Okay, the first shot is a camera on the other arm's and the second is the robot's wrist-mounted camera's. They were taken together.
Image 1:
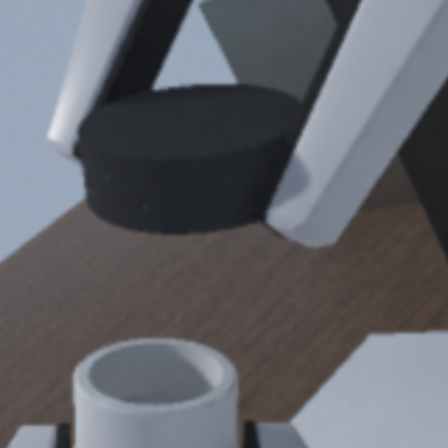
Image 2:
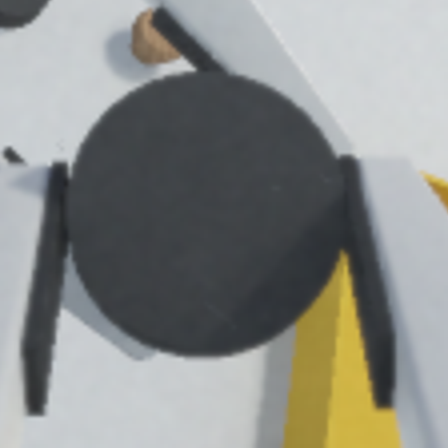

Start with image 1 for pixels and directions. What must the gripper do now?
Tilt the held piece's back end 4.3° to the right and 4.9° further from the camera, pivoting on its leading end. Shift the held piece 6.5 mm to the left and 1.2 mm further from the camera. Then slide it straight on.
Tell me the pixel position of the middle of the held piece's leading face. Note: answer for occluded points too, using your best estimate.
(195, 189)
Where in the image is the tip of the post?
(155, 372)
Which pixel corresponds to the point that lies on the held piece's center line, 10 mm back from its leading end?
(190, 125)
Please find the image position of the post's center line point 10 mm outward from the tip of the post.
(154, 316)
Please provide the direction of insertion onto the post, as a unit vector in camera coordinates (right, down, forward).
[0.03, 0.92, 0.40]
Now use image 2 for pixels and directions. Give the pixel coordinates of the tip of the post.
(226, 213)
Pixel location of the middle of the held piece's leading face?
(201, 222)
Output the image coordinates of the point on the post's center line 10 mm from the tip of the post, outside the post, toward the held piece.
(231, 207)
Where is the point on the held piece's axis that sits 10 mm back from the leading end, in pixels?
(206, 207)
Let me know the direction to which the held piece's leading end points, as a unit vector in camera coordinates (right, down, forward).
[-0.03, 0.35, 0.94]
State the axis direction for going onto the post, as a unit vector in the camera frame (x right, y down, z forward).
[-0.03, 0.24, 0.97]
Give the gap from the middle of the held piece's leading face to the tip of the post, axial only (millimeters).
31.5 mm
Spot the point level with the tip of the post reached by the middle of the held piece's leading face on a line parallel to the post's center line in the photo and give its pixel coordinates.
(187, 238)
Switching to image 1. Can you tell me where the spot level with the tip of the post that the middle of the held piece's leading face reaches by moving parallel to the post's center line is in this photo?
(195, 375)
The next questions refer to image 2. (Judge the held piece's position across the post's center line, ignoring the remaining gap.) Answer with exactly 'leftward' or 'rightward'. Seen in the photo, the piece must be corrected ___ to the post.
rightward
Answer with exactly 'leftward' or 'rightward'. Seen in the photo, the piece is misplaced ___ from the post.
leftward
